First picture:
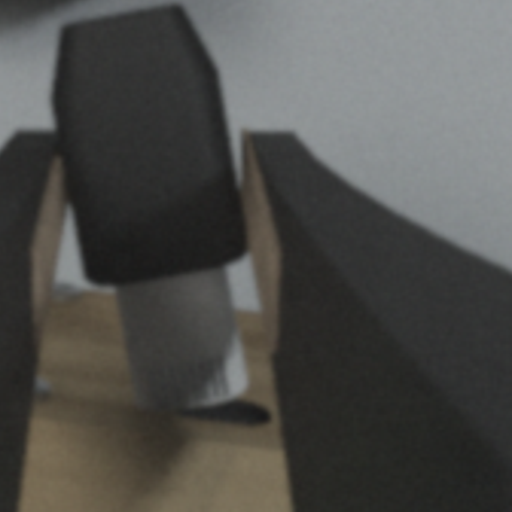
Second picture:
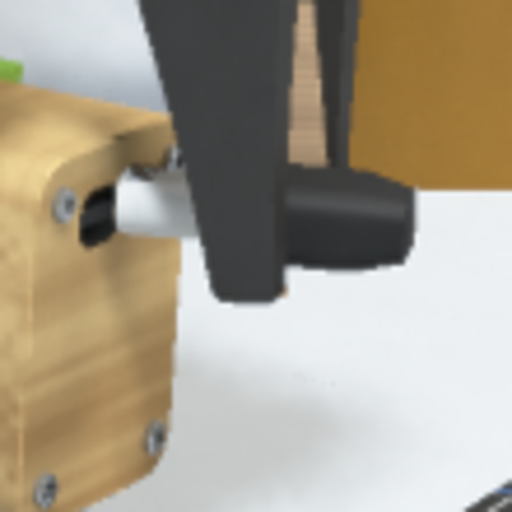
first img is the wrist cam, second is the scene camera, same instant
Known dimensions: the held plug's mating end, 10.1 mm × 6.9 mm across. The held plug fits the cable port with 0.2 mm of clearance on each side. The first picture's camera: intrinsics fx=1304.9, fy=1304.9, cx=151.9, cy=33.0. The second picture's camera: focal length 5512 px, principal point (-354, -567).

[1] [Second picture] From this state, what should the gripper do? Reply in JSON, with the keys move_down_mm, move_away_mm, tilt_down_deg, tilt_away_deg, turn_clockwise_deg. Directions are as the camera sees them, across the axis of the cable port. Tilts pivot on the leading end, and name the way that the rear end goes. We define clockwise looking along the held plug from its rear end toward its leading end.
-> {"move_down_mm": 2.5, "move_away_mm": -1.7, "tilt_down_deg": 7, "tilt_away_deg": -16, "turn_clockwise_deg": 2}
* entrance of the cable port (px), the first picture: (215, 408)
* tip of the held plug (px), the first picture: (192, 394)
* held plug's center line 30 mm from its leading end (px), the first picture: (130, 63)
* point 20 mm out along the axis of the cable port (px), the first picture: (244, 190)
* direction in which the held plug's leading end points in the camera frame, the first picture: [0.18, 0.98, 0.07]
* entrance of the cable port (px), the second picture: (100, 215)
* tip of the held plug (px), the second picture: (122, 199)
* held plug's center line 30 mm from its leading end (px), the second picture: (373, 222)
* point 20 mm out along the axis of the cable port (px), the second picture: (249, 249)
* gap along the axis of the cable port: 1.6 mm
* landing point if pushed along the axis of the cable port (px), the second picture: (110, 196)
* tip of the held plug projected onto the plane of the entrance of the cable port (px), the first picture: (189, 411)
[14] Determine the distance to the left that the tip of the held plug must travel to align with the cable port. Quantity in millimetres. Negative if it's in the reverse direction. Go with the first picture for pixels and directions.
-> -2.3
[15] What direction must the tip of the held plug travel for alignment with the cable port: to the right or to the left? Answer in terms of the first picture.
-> right
